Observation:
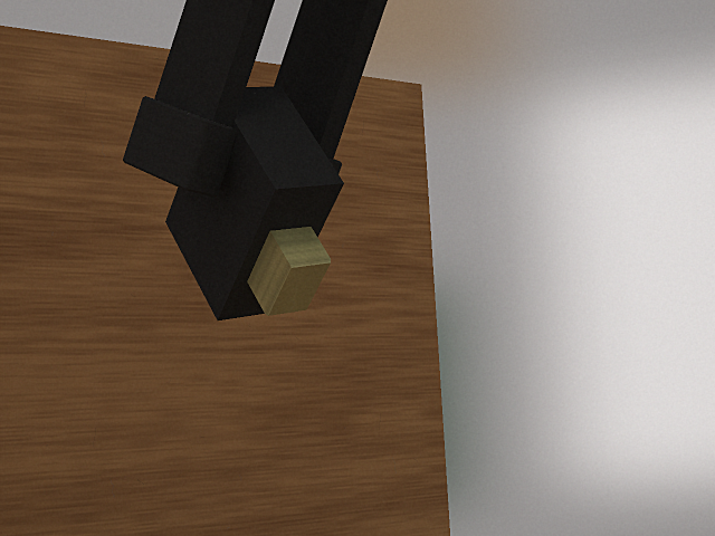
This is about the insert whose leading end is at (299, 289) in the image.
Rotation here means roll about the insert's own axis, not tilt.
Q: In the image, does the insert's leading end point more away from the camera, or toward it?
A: Toward

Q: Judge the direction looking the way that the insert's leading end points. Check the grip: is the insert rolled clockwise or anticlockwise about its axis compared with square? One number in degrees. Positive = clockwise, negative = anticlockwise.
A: 20

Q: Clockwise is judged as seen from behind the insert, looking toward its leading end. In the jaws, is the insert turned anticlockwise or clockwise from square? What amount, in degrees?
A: Clockwise, 20°

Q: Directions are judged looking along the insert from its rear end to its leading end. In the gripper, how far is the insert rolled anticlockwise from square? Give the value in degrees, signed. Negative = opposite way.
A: -20
